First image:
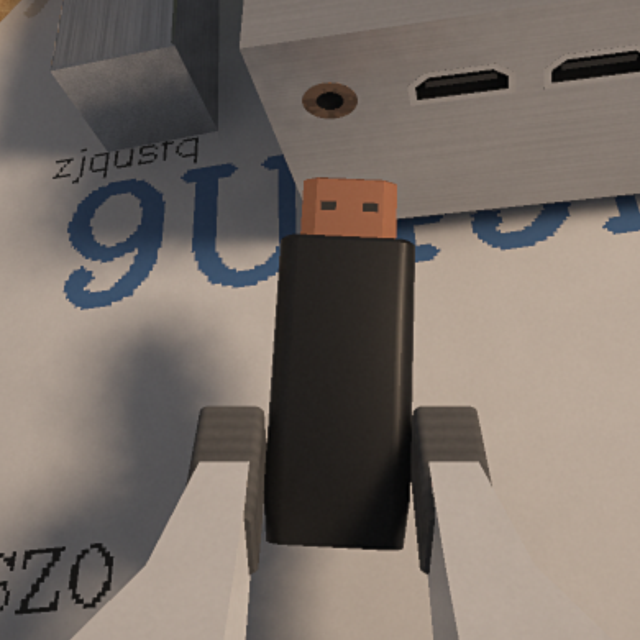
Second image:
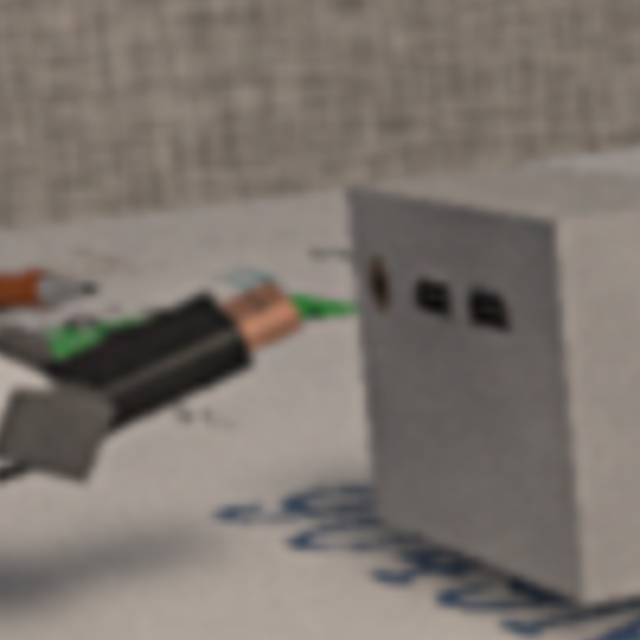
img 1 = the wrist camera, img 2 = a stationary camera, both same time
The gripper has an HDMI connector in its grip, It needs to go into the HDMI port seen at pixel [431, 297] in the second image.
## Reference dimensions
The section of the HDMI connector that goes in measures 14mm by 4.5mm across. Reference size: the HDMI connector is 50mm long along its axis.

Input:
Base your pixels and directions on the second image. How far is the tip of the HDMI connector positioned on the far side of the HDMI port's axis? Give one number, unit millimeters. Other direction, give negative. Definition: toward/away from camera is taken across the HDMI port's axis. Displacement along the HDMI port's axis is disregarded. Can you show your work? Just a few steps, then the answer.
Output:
The second image: tip at (285,301), HDMI port at (431,297)
The first image: tip at (350,182), HDMI port at (461,83)
Let g be the gap along the axis, d the offset away from the second image's camera, and s the offset downward in the second image
s ≈ -2.1 mm
In the second image it looks 21.6 mm out along the axis: 0.93 g + 0.36 d = 21.6
In the first image it looks -18.1 mm across the axis (right is positive): -0.99 d + 0.12 s = -18.1
Solving: g = 16.2 mm, d = 18.0 mm
Answer: 18.0

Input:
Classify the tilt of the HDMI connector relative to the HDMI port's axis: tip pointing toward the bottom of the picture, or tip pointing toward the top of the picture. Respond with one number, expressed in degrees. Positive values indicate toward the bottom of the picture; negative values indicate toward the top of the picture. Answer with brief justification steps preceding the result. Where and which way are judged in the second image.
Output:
Tip at (285,301)
20 mm back along its center line: (163,359)
If it were straight, that would be at (156,318)
The difference has a component of 41.0 px toward the bottom of the picture
At about 6.81 px/mm, that's 41.0 / 6.81 = 6.0 mm
Its back end leans asin(6.0 / 20) = 17° that way, so its tip points toward the top of the picture
Answer: -17

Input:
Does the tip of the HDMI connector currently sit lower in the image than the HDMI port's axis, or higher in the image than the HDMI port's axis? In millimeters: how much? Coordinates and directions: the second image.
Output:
2.1 mm higher

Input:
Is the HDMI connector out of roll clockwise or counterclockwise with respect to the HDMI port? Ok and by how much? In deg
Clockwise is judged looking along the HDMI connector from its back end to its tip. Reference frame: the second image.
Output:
11° clockwise

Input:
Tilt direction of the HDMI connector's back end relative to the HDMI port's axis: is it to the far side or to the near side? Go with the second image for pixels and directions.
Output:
Far side
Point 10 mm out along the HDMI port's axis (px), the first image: (467,133)
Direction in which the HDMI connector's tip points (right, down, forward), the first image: [0.05, -0.96, 0.27]
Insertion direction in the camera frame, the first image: [0.00, -0.81, 0.58]
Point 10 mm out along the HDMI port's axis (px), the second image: (368,305)
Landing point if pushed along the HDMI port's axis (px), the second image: (387,288)
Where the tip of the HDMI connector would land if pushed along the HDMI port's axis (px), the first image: (349,99)
